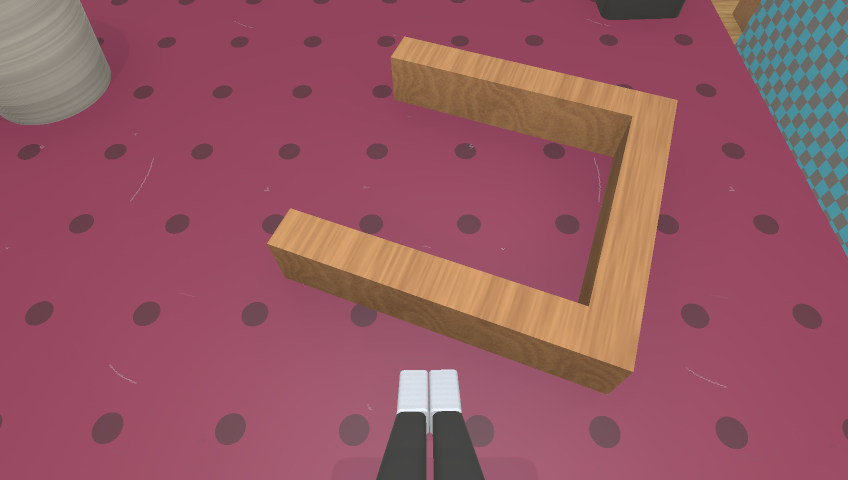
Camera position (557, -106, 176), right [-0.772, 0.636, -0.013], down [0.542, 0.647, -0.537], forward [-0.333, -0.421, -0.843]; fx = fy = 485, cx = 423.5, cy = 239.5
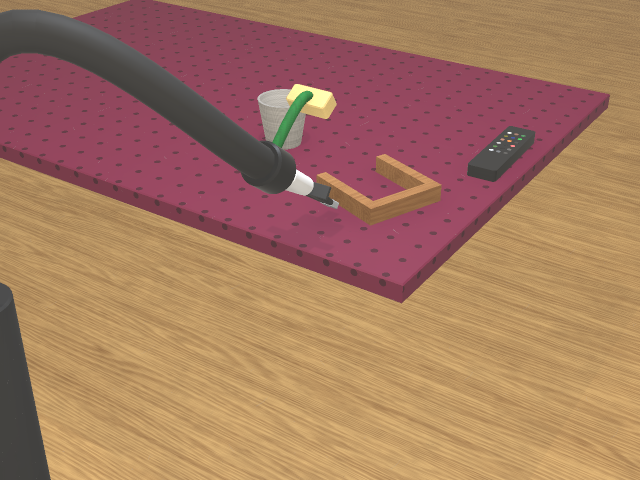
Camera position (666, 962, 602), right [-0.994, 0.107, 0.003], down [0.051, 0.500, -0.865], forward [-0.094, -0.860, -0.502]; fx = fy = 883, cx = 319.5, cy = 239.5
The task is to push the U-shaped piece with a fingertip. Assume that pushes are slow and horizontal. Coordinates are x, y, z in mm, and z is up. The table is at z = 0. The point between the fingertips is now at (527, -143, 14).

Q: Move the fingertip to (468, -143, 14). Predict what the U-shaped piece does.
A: It slides, and turns counterclockwise by about 15° (seen from above).

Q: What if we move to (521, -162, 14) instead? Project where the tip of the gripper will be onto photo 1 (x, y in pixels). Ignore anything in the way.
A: (407, 326)

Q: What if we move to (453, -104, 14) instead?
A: (661, 330)
